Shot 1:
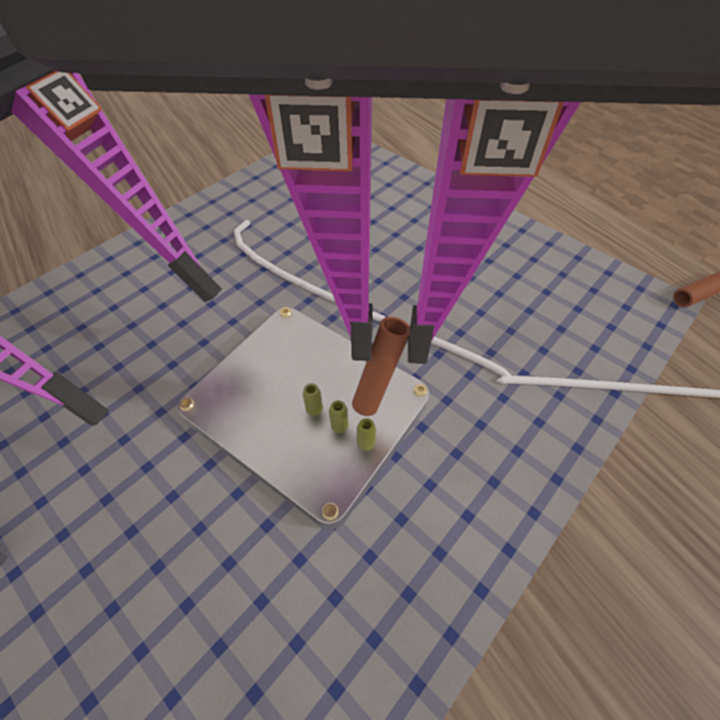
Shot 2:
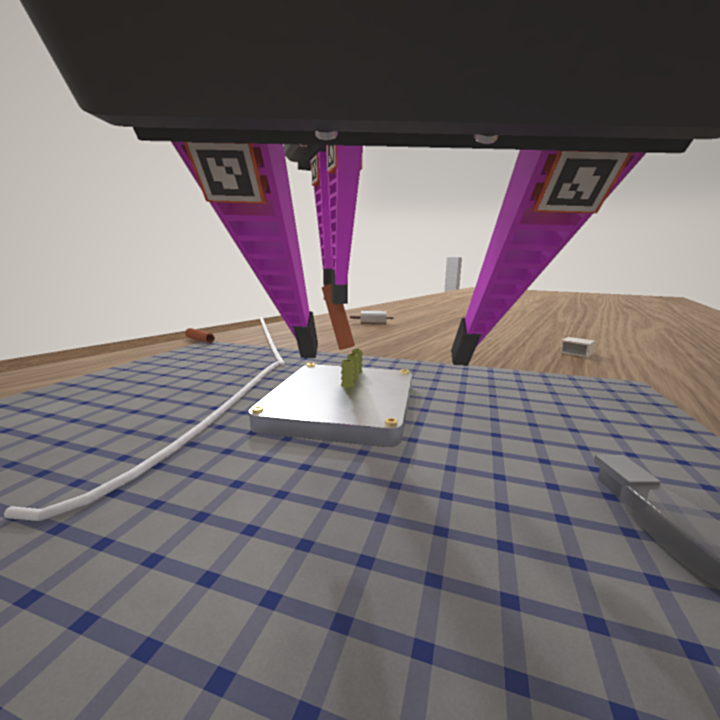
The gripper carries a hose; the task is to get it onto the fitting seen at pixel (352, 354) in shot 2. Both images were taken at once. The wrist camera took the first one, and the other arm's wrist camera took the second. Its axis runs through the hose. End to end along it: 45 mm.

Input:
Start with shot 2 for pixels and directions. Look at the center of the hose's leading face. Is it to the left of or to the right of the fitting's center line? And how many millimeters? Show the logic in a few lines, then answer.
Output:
Bottom at (347, 347), fitting at (352, 354)
Gap along the axis ≈ 2.2 mm
Pushed straight on, it lands at (347, 350)
Its miss has a component of 5.4 px left
Scale that way ≈ 1.43 px/mm
Offset = 5.4 / 1.43 = 3.8 mm
Answer: 3.8 mm left
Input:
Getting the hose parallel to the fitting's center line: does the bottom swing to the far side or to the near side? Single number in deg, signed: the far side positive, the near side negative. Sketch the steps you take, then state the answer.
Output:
If it were straight, the hose would be seen about 77° from end-on
It's seen about 86° from end-on
Its rear end leans 86 - 77 = 9° to the far side, so its bottom points to the near side
Answer: 9
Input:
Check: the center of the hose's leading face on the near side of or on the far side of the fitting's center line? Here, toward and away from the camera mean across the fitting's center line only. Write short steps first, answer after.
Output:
Shot 2: bottom at (347, 347), fitting at (352, 354)
Shot 1: bottom at (364, 406), fitting at (337, 406)
Let g be the gap along the axis, d the offset away from shot 2's camera, and s the offset to the right in shot 2
s ≈ -3.7 mm
In shot 2 it looks 4.9 mm out along the axis: 0.97 g + 0.25 d = 4.9
In shot 1 it looks 11.6 mm across the axis (right is positive): 0.87 d - 0.49 s = 11.6
Solving: g = 2.2 mm, d = 11.2 mm
Answer: Far side
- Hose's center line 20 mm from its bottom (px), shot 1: (377, 374)
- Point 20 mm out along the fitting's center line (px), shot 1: (335, 382)
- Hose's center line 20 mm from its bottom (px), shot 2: (339, 320)
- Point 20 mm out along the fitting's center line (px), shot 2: (352, 325)
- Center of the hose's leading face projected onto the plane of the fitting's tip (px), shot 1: (364, 408)
